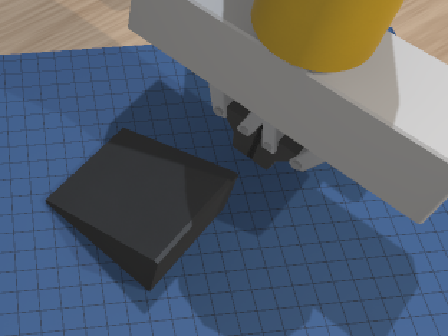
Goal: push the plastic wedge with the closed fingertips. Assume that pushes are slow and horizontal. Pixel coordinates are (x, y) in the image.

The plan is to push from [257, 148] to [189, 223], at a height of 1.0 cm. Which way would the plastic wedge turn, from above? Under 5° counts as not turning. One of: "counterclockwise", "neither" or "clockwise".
clockwise
